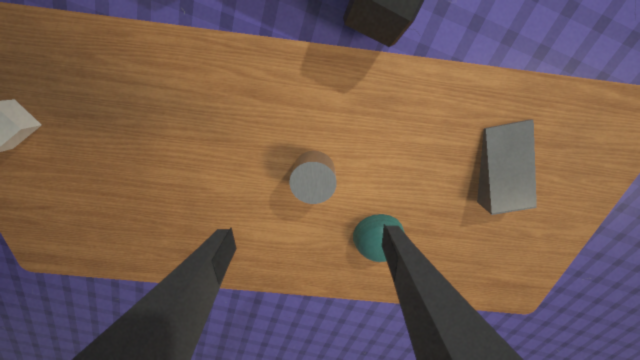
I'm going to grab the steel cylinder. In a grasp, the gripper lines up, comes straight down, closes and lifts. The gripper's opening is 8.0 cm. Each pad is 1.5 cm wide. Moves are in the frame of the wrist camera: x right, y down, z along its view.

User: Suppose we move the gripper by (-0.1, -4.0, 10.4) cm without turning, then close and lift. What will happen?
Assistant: It's held firmly, and lifts cleanly.
